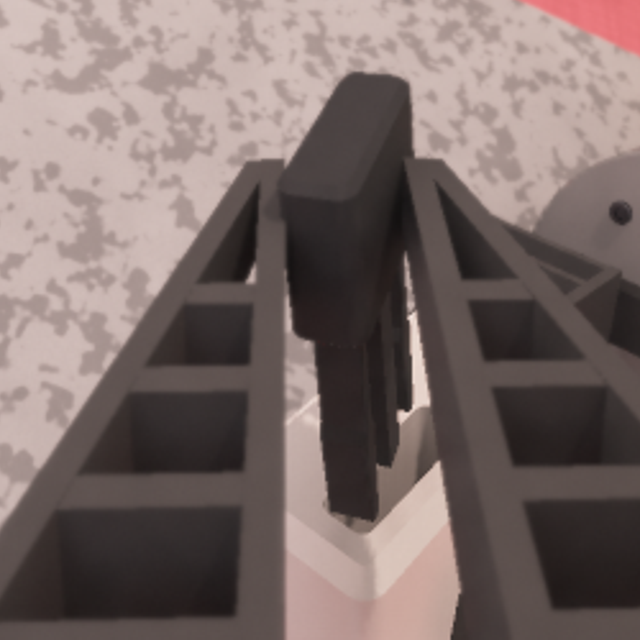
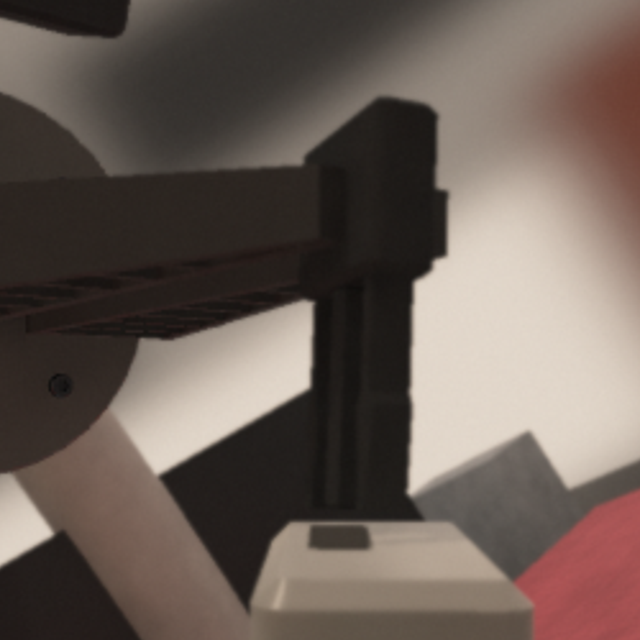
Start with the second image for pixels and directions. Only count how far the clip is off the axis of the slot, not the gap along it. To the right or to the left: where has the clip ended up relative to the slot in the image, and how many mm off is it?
To the right, 1.5 mm
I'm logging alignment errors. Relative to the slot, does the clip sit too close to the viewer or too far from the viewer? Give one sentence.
It sits too far from the viewer.
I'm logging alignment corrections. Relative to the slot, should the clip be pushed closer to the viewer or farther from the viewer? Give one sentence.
It should be pushed closer to the viewer.
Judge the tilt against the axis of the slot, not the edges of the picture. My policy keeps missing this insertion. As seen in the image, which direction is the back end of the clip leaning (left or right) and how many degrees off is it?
Right, 2 degrees
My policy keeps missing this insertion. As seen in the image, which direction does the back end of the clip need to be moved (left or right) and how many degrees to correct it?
Left, 2 degrees
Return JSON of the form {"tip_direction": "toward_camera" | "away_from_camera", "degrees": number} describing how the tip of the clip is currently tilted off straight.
{"tip_direction": "toward_camera", "degrees": 5}
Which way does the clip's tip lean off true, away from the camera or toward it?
Toward
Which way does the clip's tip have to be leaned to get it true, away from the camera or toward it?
Away
